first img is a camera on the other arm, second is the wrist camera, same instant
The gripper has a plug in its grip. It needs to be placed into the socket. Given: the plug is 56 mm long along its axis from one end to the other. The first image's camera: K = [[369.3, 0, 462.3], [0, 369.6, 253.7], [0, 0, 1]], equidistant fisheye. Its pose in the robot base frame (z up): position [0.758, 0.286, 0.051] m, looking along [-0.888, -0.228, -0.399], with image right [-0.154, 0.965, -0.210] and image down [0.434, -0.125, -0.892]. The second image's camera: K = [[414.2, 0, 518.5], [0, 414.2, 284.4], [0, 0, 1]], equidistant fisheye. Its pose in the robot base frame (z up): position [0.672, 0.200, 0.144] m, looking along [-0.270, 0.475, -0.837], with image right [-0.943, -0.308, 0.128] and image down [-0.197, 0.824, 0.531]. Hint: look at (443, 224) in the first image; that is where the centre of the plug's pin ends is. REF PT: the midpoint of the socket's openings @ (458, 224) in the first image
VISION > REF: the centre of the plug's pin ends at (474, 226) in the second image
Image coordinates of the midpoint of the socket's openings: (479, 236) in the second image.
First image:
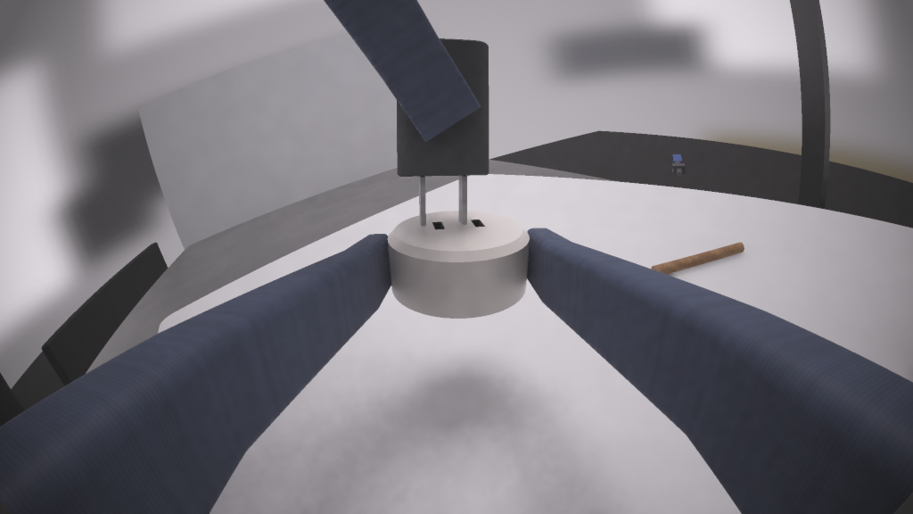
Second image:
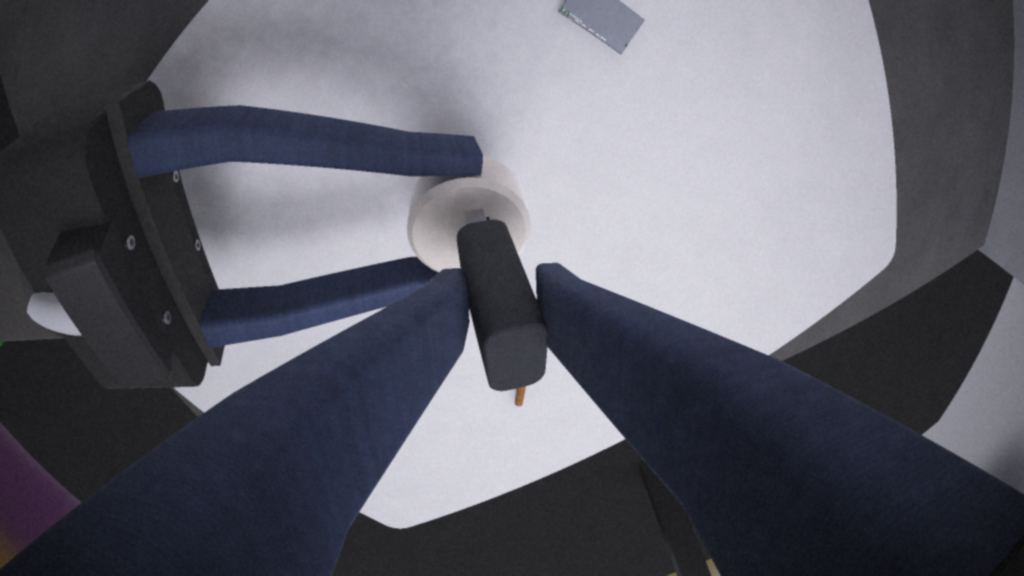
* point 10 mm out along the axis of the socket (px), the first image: (457, 193)
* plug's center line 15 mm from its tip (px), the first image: (442, 176)
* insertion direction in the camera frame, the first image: [0.00, 0.93, 0.38]
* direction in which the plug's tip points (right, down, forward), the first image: [0.00, 0.97, 0.24]
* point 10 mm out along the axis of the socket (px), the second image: (480, 254)
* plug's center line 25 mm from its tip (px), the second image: (490, 275)
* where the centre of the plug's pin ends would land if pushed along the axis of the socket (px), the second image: (474, 224)
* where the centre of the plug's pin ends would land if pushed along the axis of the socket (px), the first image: (443, 226)

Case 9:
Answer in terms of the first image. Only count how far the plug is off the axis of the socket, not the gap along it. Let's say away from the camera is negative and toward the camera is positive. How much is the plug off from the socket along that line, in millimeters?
+2.0 mm

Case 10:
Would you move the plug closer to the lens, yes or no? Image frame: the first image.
No

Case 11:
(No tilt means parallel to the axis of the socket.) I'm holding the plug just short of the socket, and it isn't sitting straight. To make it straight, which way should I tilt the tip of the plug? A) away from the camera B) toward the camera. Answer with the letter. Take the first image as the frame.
A

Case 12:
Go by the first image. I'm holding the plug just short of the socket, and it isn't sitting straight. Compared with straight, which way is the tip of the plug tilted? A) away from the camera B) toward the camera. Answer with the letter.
B

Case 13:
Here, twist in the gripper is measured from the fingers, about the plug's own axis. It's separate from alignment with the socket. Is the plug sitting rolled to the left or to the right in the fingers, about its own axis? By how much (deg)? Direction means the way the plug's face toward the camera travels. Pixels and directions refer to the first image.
0°

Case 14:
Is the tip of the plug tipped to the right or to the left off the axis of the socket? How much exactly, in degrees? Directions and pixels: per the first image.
0°

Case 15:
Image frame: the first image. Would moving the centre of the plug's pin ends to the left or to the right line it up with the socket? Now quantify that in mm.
4.8 mm right
